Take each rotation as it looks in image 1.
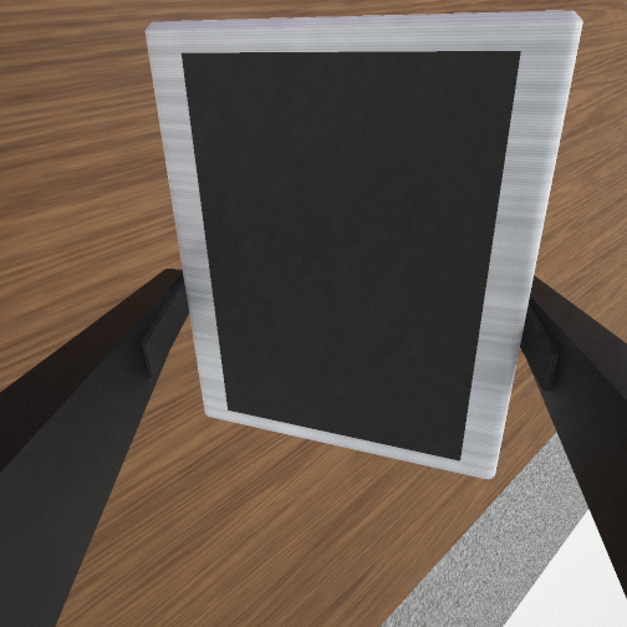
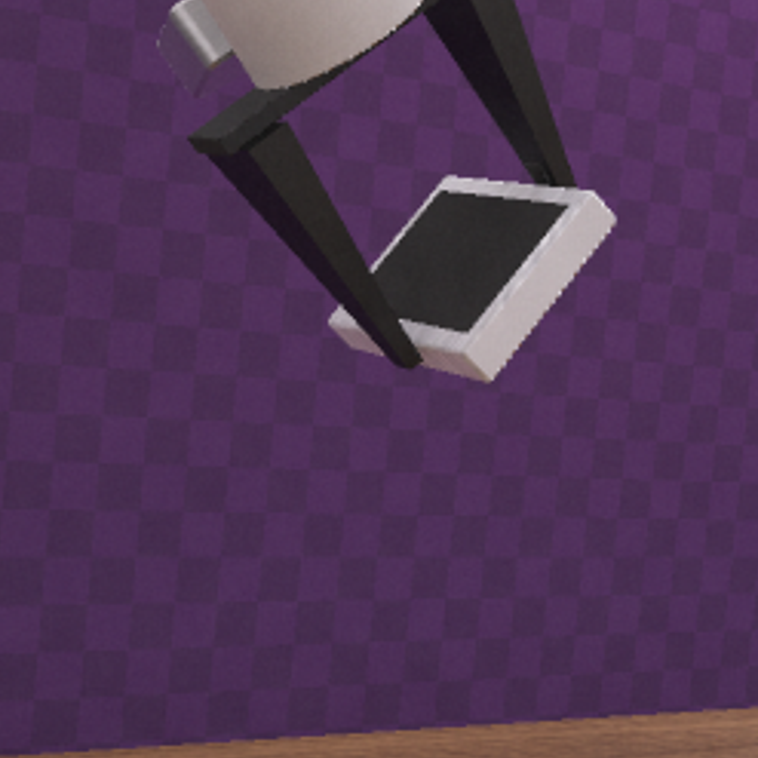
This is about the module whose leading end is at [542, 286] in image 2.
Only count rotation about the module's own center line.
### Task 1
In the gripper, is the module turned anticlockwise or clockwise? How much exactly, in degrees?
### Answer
12 degrees clockwise

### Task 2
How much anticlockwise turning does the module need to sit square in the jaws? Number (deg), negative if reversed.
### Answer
12
